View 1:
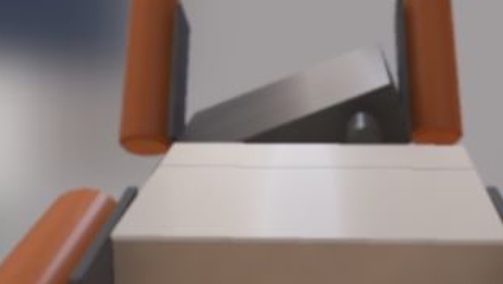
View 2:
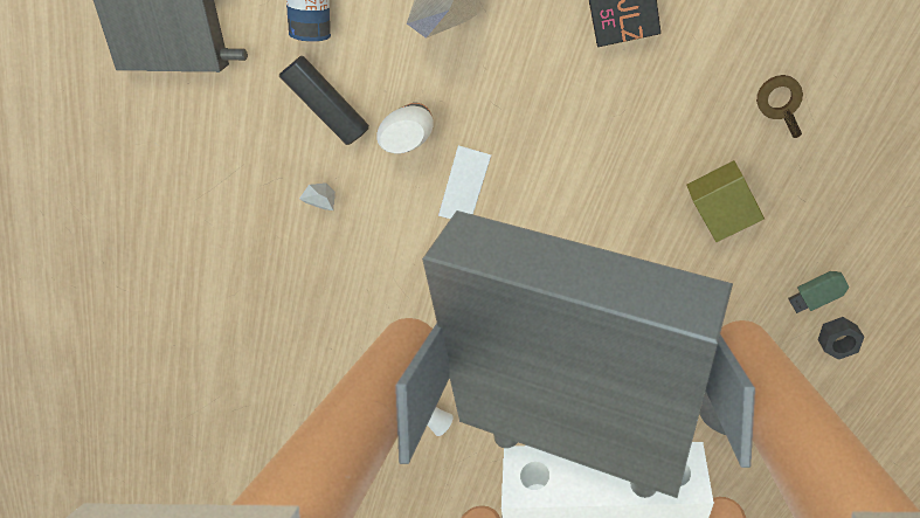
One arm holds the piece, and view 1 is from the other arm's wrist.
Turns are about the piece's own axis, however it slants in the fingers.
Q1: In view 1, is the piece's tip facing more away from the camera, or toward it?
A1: Toward
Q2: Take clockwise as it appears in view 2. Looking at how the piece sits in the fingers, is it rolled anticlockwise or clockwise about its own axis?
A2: Clockwise
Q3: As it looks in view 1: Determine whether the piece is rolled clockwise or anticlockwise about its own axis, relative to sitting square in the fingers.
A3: Anticlockwise
